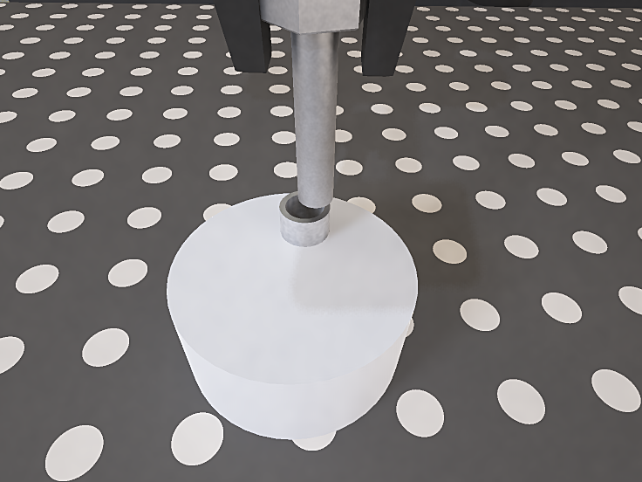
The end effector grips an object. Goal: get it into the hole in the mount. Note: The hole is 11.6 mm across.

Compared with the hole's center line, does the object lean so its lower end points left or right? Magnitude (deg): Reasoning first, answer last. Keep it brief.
Lower end at (315, 196)
30 mm back along its center line: (315, 98)
If it were straight, that would be at (318, 96)
The difference has a component of 2.7 px left
At about 4.22 px/mm, that's 2.7 / 4.22 = 0.6 mm
Its top leans asin(0.6 / 30) = 1° that way, so its lower end points right
Answer: right, 1°
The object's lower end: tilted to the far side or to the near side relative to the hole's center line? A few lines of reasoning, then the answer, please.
Lower end at (315, 196)
30 mm back along its center line: (315, 98)
If it were straight, that would be at (318, 96)
The difference has a component of 1.9 px to the near side
At about 1.87 px/mm, that's 1.9 / 1.87 = 1.0 mm
Its top leans asin(1.0 / 30) = 2° that way, so its lower end points to the far side
Answer: far side
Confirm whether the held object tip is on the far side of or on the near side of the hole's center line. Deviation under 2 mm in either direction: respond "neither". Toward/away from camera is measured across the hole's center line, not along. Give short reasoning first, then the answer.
Lower end at (315, 196), hole at (304, 206)
Gap along the axis ≈ 4.1 mm
Pushed straight in, it lands at (315, 207)
Its miss has a component of 1.3 px to the near side
Scale that way ≈ 2.15 px/mm
Offset = 1.3 / 2.15 = 0.6 mm
Answer: neither
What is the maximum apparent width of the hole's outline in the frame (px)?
39 px
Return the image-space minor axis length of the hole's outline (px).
25 px
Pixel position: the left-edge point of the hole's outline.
(285, 205)
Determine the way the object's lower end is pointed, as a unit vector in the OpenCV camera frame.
[-0.02, 0.69, 0.72]
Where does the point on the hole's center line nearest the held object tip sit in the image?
(304, 194)
